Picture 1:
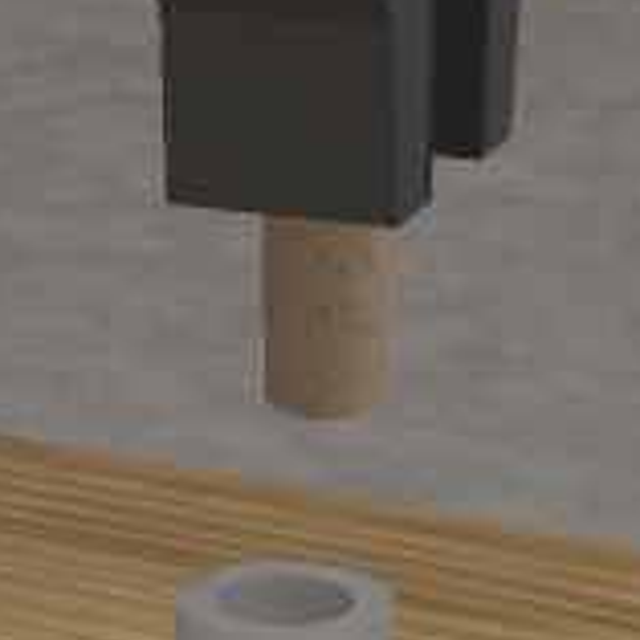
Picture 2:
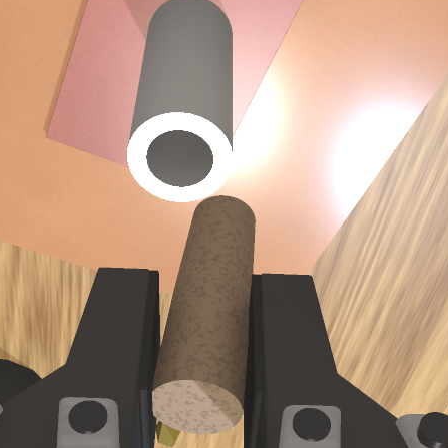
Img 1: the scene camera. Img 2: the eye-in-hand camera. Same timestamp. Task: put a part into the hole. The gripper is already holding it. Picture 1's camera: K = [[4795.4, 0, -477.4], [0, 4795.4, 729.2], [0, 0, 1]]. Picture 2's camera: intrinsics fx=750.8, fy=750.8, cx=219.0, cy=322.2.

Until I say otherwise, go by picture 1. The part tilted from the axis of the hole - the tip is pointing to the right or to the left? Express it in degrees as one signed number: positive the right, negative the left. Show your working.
Tip at (323, 395)
10 mm back along its center line: (328, 297)
If it were straight, that would be at (326, 293)
The difference has a component of 2.0 px to the right
At about 10.92 px/mm, that's 2.0 / 10.92 = 0.2 mm
Its back end leans asin(0.2 / 10) = 1° that way, so its tip points to the left
=> -1
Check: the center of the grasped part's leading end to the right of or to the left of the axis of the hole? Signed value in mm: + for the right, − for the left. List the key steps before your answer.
Tip at (323, 395), hole at (284, 600)
Gap along the axis ≈ 17.6 mm
Pushed straight in, it lands at (319, 570)
Its miss has a component of 34.7 px to the right
Scale that way ≈ 10.72 px/mm
Offset = 34.7 / 10.72 = 3.2 mm
=> +3.2
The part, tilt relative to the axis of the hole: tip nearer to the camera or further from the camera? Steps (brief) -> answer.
If it were straight, the part would be seen about 71° from end-on
It's seen about 65° from end-on
Its back end leans 71 - 65 = 6° nearer to the camera, so its tip points further from the camera
=> Further
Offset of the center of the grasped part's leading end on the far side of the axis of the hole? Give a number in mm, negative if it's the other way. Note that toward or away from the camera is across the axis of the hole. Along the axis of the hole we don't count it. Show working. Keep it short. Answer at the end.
Picture 1: tip at (323, 395), hole at (284, 600)
Picture 2: tip at (224, 219), hole at (180, 159)
Let g be the gap along the axis, d the offset away from picture 1's camera, and s the offset to the right in picture 1
s ≈ 3.2 mm
In picture 1 it looks 19.3 mm out along the axis: 0.93 g + 0.36 d = 19.3
In picture 2 it looks 8.6 mm across the axis (right is positive): 0.91 d + 0.41 s = 8.6
Solving: g = 17.7 mm, d = 8.0 mm
=> +8.0
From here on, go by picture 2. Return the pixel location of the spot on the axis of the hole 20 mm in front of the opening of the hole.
(174, 225)
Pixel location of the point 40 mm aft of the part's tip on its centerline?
(195, 407)
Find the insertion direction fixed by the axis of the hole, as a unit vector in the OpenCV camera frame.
[0.01, -0.72, 0.69]
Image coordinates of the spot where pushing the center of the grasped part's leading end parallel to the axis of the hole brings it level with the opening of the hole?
(225, 162)
